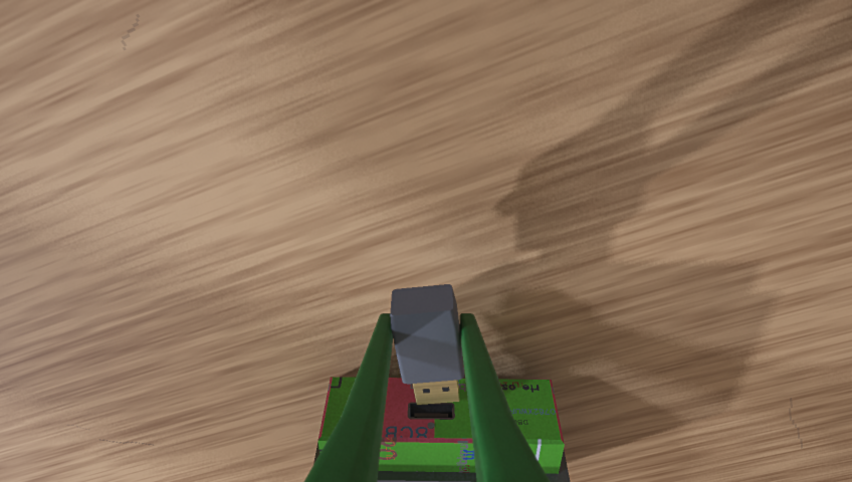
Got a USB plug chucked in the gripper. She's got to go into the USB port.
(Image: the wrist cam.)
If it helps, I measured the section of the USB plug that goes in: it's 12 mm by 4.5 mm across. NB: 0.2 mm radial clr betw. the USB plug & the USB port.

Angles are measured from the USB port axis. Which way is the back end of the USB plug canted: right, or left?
It's canted left.

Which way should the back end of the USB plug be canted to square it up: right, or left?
It should be canted right.

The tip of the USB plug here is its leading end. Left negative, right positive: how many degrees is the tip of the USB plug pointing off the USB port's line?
6.9°

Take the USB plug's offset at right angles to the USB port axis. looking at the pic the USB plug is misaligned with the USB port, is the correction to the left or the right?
to the left

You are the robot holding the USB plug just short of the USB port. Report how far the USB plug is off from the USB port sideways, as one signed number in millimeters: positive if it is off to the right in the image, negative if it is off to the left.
+1.9 mm

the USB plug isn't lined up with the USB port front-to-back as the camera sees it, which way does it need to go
back, away from the camera

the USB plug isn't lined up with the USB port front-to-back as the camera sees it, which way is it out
forward, toward the camera

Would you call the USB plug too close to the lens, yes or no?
Yes
